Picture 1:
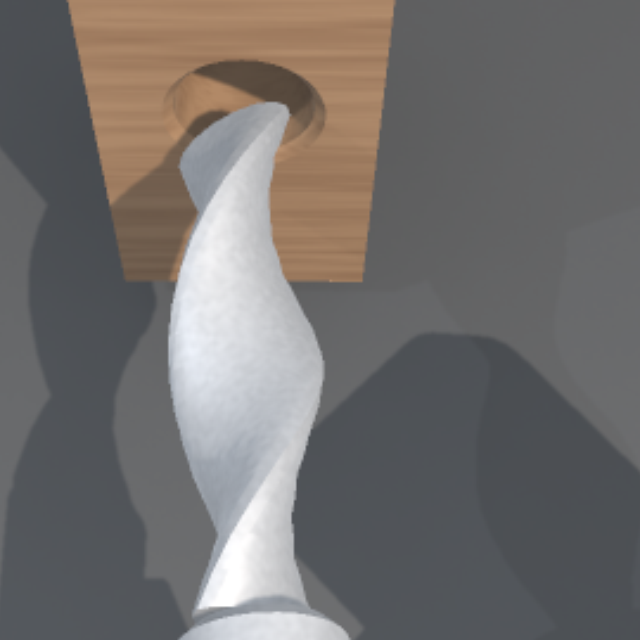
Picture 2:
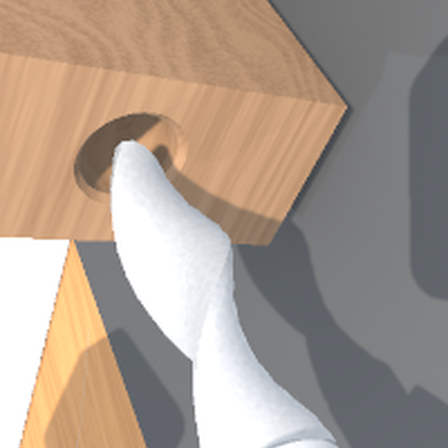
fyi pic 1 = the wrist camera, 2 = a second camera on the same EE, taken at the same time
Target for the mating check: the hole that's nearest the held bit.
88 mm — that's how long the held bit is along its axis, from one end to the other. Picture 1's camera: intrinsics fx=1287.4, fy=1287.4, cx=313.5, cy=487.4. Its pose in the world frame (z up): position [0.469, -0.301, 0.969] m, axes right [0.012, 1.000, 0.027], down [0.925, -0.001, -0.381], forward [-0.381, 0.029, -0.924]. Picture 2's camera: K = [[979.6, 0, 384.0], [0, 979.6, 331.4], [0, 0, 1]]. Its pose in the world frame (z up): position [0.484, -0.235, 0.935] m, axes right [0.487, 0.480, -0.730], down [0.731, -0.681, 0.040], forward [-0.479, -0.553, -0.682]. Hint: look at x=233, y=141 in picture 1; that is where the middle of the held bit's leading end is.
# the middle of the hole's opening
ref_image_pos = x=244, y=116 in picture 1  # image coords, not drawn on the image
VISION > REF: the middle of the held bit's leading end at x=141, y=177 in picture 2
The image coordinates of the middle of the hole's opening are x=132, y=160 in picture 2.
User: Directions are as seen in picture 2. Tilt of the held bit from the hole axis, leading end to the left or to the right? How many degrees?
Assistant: Right, 3 degrees
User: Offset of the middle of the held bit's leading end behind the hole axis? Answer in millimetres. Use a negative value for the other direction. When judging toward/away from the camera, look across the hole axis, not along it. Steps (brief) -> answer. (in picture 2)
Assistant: Picture 2: leading end at x=141, y=177, hole at x=132, y=160
Picture 1: leading end at x=233, y=141, hole at x=244, y=116
Let g be the gap along the axis, d the offset away from picture 2's camera, and s the offset to the right in picture 2
s ≈ -0.1 mm
In picture 2 it looks 2.4 mm out along the axis: 0.72 g + 0.7 d = 2.4
In picture 1 it looks -0.9 mm across the axis (right is positive): -0.72 d + 0.69 s = -0.9
Solving: g = 2.2 mm, d = 1.2 mm
So: 1.2
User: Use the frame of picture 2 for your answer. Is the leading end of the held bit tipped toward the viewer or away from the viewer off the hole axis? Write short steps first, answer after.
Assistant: If it were straight, the held bit would be seen about 47° from end-on
It's seen about 40° from end-on
Its tail end leans 47 - 40 = 7° toward the viewer, so its leading end points away from the viewer
So: Away
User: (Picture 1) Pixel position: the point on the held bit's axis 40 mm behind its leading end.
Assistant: x=255, y=529
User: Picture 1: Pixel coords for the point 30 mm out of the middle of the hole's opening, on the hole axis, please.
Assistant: x=241, y=411
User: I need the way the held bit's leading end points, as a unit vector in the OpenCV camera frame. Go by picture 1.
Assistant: [-0.07, -0.87, 0.48]
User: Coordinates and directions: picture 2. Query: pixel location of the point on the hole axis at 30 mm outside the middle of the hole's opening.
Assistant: x=229, y=333
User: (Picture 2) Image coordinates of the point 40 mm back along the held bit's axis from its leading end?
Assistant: x=249, y=409
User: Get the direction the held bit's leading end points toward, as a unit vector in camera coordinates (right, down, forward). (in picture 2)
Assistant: [-0.42, -0.69, 0.59]
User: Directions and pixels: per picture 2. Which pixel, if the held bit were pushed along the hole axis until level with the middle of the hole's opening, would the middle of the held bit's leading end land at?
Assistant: x=135, y=166
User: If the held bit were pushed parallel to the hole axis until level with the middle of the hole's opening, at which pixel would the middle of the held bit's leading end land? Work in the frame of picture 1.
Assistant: x=233, y=121
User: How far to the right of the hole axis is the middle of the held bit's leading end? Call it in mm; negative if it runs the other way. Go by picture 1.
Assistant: -0.9
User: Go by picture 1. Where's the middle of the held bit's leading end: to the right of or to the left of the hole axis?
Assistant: Left
